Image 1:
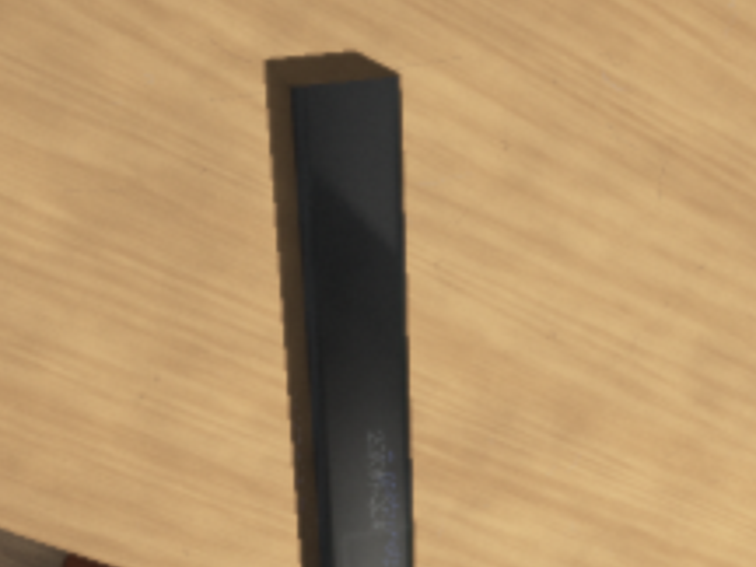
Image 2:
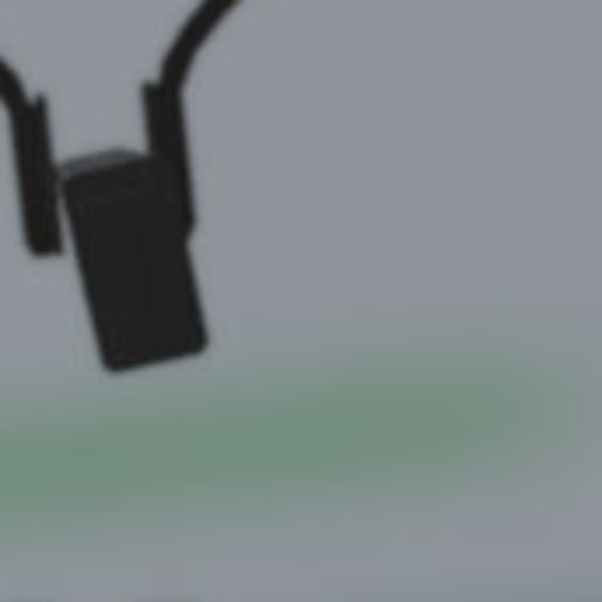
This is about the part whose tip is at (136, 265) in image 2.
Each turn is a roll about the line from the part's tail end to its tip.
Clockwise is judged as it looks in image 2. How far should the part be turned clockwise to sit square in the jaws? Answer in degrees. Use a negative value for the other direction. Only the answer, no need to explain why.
+6

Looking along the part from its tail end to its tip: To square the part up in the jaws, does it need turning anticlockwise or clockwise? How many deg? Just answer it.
6° anticlockwise

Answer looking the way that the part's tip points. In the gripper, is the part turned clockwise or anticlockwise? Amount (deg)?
6° clockwise

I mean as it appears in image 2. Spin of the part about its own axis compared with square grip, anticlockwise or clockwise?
Anticlockwise

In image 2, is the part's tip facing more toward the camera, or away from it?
Toward
